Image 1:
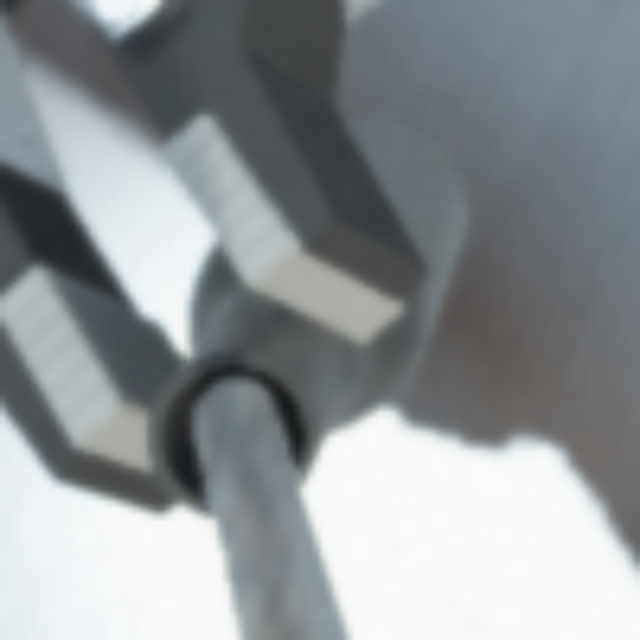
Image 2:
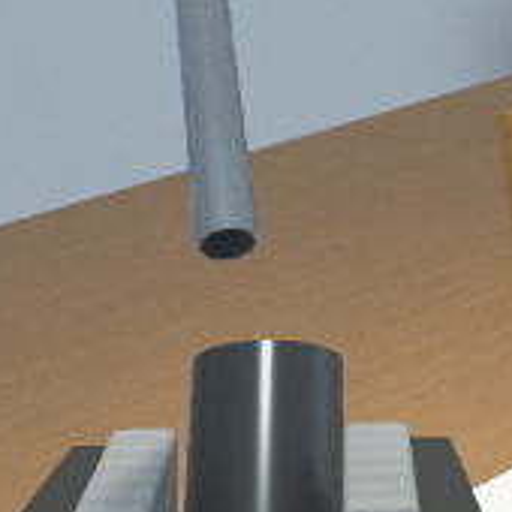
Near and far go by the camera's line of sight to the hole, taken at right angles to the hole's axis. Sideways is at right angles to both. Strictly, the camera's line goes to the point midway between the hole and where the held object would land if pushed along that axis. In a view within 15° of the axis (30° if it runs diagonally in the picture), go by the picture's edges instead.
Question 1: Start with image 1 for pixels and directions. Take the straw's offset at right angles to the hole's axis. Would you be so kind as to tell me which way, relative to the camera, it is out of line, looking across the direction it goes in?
Toward the camera
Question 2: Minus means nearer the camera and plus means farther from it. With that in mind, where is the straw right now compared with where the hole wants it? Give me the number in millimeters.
-4.7 mm
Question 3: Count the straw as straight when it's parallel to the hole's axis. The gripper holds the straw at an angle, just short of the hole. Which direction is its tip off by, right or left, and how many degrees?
Left, 11.6 degrees
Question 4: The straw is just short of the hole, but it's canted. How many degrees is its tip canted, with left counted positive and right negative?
+11.6°
